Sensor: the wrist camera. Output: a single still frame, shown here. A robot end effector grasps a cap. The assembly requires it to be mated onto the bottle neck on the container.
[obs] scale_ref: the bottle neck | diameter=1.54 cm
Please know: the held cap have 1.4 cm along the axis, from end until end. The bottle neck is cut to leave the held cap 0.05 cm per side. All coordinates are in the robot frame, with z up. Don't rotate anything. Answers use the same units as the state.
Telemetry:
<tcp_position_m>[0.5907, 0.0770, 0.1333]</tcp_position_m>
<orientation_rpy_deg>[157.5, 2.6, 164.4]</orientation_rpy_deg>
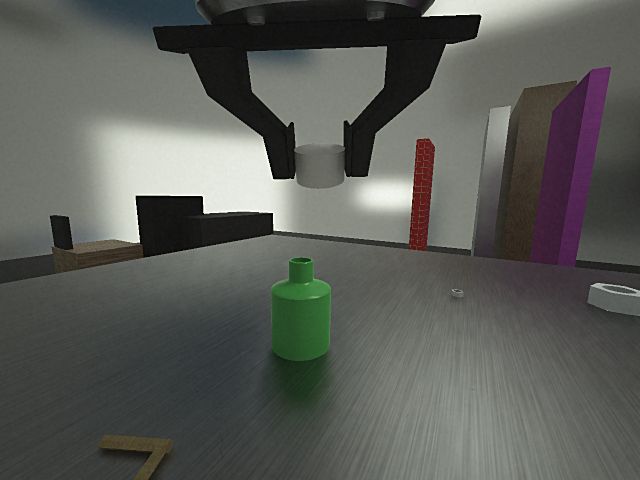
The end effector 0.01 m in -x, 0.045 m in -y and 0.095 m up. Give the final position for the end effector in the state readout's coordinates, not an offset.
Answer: [0.5807, 0.0320, 0.2283]
